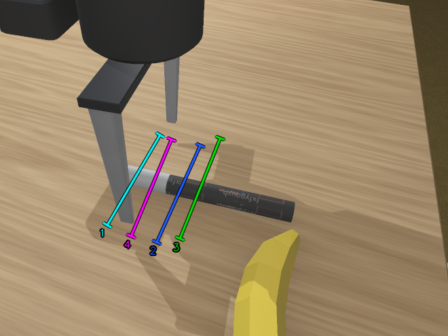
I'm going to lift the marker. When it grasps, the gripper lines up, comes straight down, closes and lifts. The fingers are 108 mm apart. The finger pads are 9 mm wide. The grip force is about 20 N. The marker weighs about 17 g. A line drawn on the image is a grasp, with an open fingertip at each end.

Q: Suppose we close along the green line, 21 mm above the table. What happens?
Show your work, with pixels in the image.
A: Open fingertips: (179, 238) and (220, 138)
Way in: clear.
Between the pads: nothing. They close 5 mm short of it.
Answer: The fingers miss it, and close on air.
